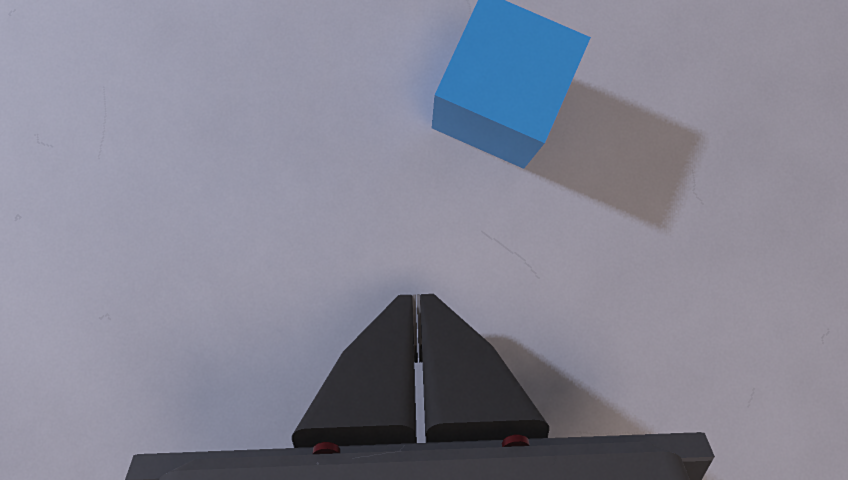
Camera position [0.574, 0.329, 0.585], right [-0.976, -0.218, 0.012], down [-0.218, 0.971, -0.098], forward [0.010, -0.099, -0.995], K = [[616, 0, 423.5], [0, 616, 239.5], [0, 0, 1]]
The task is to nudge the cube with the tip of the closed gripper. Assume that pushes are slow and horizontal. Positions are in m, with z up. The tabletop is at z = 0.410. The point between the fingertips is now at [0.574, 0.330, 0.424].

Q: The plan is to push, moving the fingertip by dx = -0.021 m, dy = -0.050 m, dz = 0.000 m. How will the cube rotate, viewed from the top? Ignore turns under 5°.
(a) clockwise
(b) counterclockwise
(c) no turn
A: b
